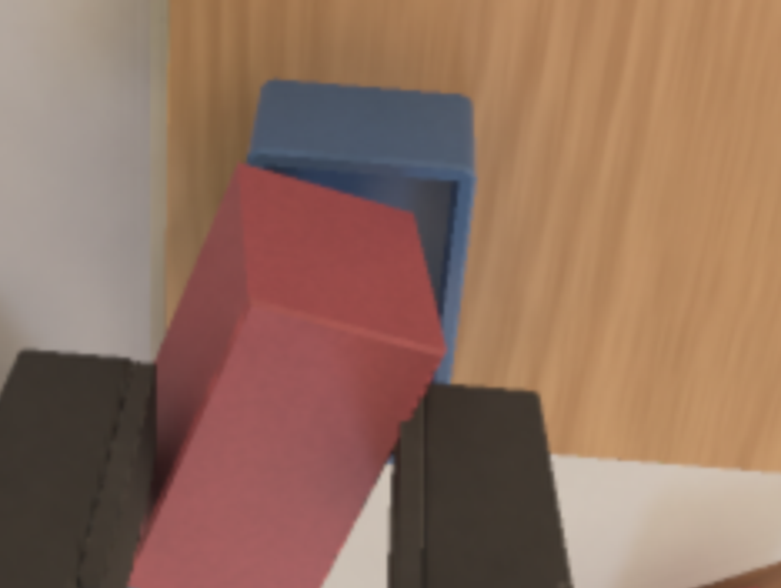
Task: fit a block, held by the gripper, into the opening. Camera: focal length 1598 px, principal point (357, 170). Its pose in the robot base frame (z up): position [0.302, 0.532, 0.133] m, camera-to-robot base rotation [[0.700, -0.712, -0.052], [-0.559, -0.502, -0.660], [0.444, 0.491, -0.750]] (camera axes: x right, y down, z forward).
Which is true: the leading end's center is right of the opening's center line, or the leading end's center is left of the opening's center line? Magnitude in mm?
Left, 7.9 mm
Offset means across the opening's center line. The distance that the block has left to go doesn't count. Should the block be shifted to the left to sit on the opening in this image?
No
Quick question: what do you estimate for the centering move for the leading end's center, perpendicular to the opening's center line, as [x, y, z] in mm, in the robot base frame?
[4.3, -5.5, 3.8]
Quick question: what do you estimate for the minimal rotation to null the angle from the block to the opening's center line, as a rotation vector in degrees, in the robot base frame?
[-6, -6, 0]
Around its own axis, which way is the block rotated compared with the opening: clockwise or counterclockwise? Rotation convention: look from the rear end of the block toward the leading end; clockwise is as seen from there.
Clockwise
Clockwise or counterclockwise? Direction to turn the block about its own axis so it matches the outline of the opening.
Counterclockwise
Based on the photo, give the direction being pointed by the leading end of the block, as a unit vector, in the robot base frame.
[0.25, -0.24, -0.94]
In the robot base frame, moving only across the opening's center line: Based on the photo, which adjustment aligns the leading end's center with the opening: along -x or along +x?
+x
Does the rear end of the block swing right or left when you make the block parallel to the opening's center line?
Left
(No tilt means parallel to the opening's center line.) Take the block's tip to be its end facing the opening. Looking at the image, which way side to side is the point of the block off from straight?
Left
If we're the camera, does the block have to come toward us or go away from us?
away from us
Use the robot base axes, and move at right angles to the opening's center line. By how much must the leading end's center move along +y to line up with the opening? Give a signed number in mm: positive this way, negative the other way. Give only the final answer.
-5.5
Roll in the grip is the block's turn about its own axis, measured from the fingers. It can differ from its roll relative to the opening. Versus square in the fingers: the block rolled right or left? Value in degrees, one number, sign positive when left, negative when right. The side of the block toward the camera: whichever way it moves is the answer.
-18
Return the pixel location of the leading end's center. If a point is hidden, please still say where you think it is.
(263, 323)
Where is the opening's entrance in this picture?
(348, 319)
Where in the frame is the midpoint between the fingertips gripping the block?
(276, 420)
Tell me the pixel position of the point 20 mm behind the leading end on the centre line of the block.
(276, 469)
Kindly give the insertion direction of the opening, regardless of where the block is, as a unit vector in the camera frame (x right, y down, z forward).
[0.04, -0.52, 0.86]
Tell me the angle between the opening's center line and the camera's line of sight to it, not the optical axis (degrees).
36°
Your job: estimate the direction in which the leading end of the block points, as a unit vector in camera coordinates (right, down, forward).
[-0.10, -0.52, 0.85]
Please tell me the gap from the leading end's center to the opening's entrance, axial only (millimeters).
3.1 mm
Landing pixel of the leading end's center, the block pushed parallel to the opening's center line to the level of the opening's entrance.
(266, 303)
